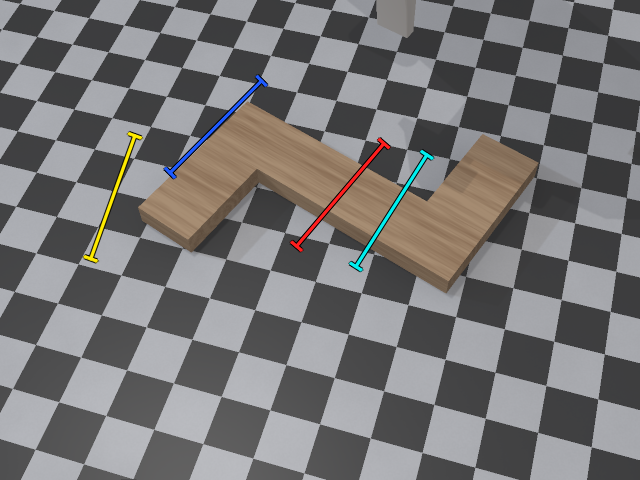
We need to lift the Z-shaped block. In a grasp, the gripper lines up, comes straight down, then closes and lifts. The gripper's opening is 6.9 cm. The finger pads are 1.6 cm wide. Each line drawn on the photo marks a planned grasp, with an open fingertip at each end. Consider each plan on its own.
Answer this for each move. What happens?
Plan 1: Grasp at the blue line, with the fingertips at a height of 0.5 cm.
A finger hits the Z-shaped block on the way in.
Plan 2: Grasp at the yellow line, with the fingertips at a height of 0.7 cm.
The fingers miss it, and close on air.
